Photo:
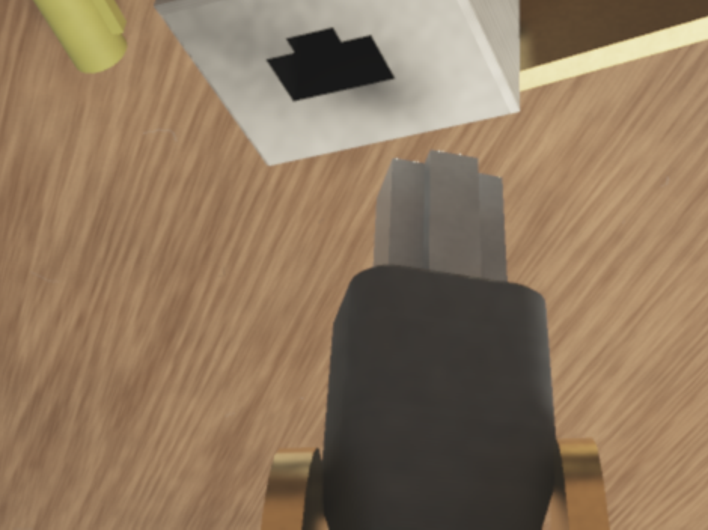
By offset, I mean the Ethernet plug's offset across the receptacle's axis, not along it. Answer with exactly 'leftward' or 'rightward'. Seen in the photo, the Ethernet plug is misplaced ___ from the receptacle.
rightward
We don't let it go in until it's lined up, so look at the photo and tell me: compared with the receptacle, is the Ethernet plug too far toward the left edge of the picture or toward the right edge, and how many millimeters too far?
Toward the right edge, 12.5 mm
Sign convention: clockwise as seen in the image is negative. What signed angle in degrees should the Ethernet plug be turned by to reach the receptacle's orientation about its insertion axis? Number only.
36
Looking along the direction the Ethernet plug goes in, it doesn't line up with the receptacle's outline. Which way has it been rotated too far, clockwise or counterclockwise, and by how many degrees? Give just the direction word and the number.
clockwise 36
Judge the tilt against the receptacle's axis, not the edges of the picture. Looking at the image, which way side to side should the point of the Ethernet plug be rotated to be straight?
Right
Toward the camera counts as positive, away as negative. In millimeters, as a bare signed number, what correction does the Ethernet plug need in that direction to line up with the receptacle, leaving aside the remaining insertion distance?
4.8
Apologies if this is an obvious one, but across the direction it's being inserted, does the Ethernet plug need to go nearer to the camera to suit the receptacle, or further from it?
nearer
